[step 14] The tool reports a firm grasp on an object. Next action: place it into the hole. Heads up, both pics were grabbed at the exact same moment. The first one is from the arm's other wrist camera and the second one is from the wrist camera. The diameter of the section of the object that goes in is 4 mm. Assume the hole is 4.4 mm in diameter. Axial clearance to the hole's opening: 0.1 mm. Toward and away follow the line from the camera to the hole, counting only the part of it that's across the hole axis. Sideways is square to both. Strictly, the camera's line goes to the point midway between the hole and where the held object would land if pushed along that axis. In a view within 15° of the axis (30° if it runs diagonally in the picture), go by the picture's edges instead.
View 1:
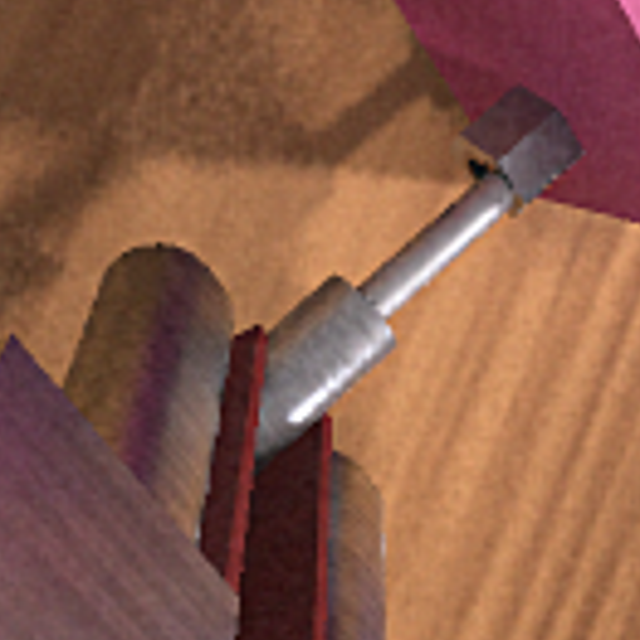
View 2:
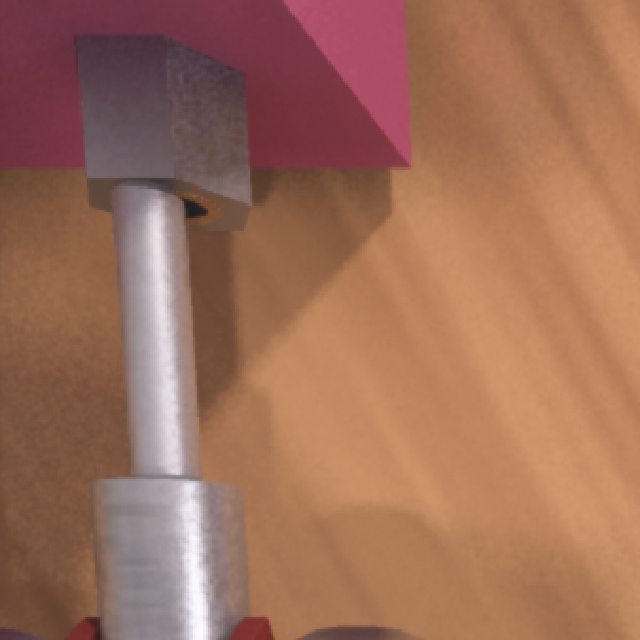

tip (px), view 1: (504, 185)
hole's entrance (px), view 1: (486, 177)
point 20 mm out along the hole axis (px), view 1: (331, 313)
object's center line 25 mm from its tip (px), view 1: (305, 362)
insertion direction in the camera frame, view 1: [0.74, -0.62, 0.27]
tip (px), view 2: (147, 188)
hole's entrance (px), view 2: (170, 205)
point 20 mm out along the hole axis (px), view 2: (191, 520)
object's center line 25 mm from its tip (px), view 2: (176, 597)
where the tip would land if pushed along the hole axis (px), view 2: (147, 186)
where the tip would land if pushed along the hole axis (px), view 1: (505, 184)
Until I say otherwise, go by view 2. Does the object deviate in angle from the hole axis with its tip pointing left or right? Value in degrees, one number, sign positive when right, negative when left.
0
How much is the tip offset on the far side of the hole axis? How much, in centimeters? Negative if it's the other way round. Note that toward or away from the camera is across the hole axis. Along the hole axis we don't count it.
-0.30
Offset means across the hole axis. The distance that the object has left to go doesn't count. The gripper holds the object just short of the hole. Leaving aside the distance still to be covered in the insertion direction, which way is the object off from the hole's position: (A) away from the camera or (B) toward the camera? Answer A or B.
B
